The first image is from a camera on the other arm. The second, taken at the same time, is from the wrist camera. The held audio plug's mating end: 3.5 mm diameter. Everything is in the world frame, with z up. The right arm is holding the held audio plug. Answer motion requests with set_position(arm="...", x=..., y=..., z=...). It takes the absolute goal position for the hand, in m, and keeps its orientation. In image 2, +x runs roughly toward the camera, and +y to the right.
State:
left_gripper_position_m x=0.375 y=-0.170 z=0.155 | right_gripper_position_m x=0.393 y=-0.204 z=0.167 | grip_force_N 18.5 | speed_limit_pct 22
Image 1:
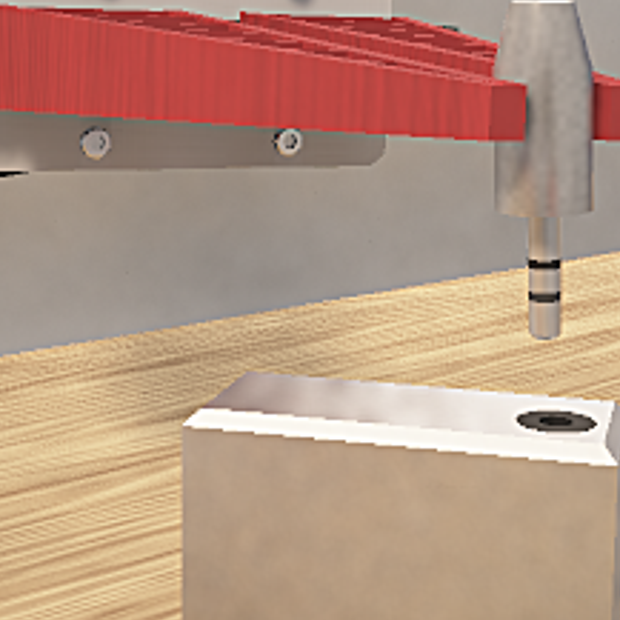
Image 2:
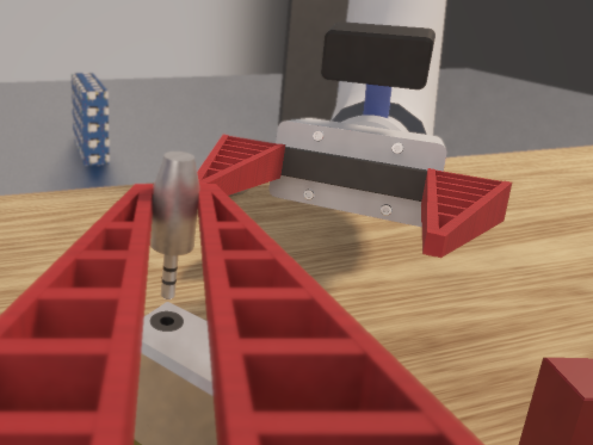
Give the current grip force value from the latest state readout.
18.5 N

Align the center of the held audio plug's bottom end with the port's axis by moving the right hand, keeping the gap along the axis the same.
set_position(arm="right", x=0.391, y=-0.204, z=0.167)

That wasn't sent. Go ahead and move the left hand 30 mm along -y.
set_position(arm="left", x=0.375, y=-0.200, z=0.155)
